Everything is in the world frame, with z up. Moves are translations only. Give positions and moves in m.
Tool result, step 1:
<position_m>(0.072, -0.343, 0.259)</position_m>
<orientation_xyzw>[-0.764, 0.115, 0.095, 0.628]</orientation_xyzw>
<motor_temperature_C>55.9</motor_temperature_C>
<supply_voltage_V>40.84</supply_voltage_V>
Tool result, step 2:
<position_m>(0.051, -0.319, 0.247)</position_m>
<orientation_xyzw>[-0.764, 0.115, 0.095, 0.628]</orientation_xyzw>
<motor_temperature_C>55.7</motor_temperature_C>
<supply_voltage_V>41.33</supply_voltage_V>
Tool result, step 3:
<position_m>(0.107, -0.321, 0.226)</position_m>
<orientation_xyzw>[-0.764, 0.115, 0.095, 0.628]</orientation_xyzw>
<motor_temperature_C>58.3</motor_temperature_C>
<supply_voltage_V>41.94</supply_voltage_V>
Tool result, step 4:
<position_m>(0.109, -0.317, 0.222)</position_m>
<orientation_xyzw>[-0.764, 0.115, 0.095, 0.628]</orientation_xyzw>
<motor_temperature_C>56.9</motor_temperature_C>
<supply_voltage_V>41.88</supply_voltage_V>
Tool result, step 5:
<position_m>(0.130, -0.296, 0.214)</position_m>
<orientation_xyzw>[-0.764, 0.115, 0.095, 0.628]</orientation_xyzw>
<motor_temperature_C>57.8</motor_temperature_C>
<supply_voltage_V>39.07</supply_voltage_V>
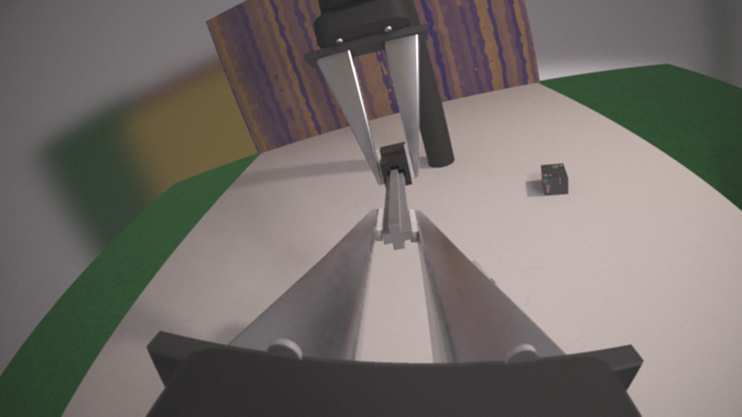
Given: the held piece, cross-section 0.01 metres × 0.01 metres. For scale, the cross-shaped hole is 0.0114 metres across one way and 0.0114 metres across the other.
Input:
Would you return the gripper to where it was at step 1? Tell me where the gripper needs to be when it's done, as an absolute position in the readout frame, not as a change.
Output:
(0.072, -0.343, 0.259)
